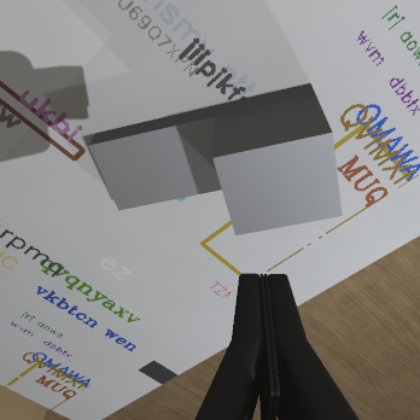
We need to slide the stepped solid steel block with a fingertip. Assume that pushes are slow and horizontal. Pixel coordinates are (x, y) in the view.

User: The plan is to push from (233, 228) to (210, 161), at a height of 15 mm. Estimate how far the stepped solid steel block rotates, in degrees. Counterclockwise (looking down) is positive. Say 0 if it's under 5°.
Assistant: -20

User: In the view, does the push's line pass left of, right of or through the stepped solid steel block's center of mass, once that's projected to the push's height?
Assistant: Left of it

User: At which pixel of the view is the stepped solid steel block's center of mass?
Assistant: (243, 157)

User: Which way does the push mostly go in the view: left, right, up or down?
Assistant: up
